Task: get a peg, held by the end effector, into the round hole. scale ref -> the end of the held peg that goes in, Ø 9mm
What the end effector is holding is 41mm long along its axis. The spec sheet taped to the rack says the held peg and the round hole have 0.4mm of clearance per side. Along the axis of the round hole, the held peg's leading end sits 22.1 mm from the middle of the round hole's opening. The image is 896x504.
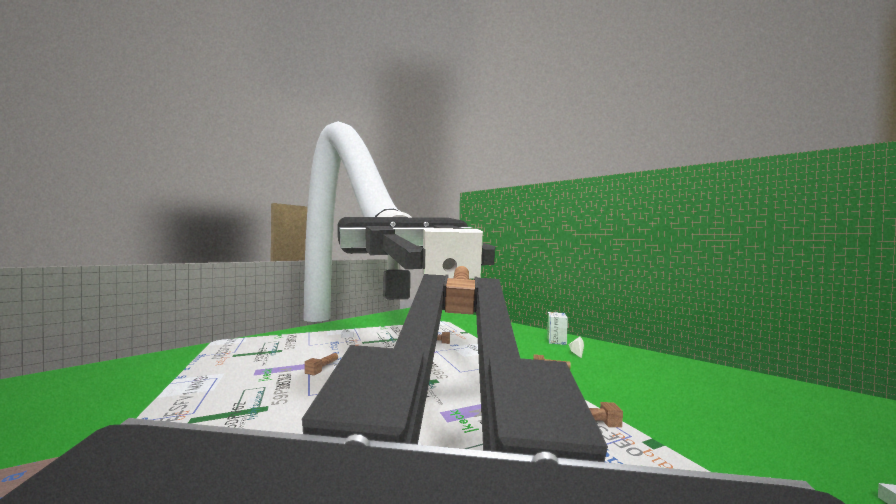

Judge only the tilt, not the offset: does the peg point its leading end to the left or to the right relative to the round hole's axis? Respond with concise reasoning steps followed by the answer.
Leading end at (461, 273)
30 mm back along its center line: (460, 292)
If it were straight, that would be at (472, 287)
The difference has a component of 11.7 px to the left
At about 1.93 px/mm, that's 11.7 / 1.93 = 6.1 mm
Its tail end leans asin(6.1 / 30) = 12° that way, so its leading end points to the right
Final answer: right
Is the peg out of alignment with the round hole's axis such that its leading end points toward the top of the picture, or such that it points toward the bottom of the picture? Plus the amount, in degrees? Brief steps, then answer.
Leading end at (461, 273)
30 mm back along its center line: (460, 292)
If it were straight, that would be at (472, 287)
The difference has a component of 4.8 px toward the bottom of the picture
At about 1.89 px/mm, that's 4.8 / 1.89 = 2.5 mm
Its tail end leans asin(2.5 / 30) = 5° that way, so its leading end points toward the top of the picture
Final answer: 5° up
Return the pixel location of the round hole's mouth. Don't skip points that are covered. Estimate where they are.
(449, 265)
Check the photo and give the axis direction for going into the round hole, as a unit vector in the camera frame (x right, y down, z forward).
[-0.14, -0.18, 0.97]
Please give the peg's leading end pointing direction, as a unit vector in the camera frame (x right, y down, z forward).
[0.06, -0.26, 0.96]
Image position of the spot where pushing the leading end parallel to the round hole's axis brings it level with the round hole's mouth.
(455, 265)
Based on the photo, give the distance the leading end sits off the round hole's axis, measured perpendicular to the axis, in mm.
3.8
